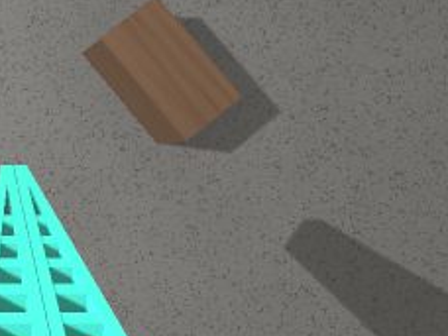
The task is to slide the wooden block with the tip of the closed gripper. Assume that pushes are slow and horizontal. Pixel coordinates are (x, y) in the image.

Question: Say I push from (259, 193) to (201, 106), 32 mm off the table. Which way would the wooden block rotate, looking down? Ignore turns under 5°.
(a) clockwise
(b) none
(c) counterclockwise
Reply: b
